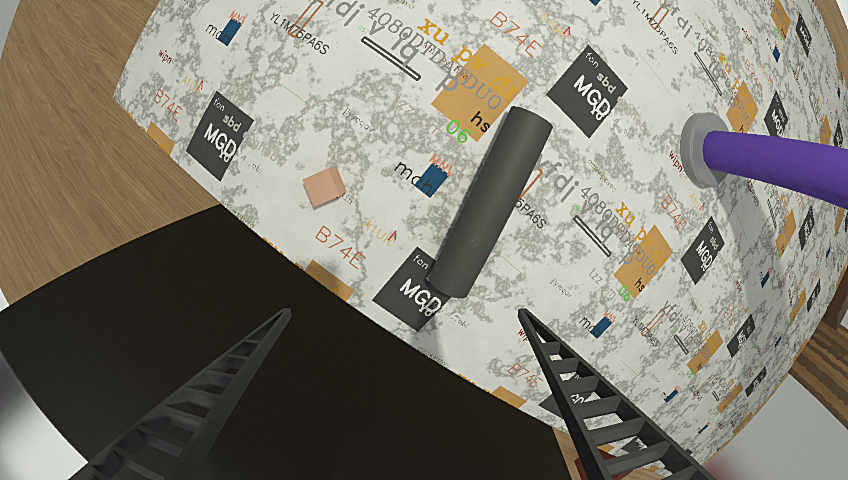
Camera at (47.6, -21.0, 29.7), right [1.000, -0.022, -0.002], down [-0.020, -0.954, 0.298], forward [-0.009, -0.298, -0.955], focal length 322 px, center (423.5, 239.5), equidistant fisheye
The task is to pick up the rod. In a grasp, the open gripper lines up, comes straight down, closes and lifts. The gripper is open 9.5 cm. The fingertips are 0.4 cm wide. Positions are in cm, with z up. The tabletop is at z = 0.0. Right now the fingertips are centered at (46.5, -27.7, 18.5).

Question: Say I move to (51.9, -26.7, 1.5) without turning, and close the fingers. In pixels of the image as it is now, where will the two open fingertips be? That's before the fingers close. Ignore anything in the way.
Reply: (421, 205) and (525, 205)

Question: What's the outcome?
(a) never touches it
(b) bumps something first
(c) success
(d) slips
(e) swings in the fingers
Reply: c
